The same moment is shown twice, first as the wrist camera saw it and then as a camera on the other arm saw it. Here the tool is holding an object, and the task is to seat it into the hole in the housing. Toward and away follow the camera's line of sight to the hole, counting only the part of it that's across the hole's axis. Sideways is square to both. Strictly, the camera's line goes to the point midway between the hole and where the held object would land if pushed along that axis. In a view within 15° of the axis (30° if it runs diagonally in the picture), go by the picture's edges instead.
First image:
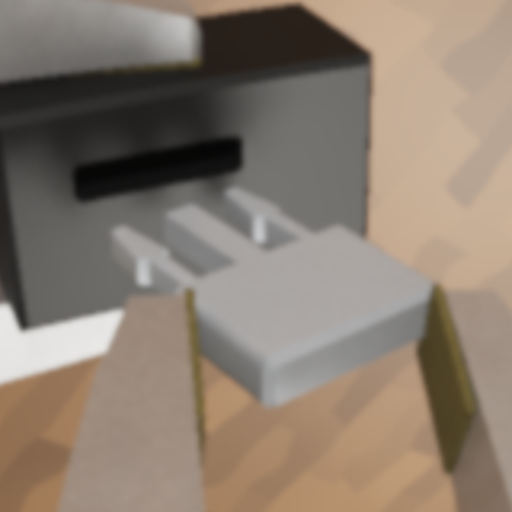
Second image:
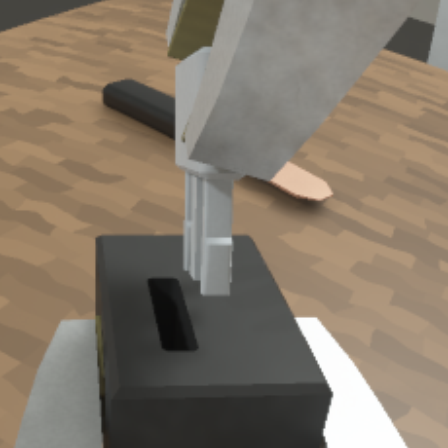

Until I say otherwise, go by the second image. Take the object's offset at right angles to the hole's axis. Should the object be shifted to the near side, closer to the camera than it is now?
Yes

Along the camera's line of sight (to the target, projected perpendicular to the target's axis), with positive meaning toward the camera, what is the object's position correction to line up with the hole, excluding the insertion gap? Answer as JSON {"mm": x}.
{"mm": 1.2}

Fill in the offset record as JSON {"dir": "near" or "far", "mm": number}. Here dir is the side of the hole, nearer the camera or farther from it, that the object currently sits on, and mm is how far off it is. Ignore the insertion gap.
{"dir": "far", "mm": 1.2}

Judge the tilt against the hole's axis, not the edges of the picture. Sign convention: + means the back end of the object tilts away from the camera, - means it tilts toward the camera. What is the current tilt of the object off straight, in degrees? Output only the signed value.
+16

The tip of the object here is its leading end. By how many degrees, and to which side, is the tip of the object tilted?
3° to the right

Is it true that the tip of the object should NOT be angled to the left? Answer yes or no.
no

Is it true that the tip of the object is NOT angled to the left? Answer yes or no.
yes

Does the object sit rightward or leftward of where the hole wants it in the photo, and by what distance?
Rightward, 5.1 mm

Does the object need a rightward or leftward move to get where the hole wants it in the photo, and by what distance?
Leftward, 5.1 mm

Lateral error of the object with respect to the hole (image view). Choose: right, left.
Right
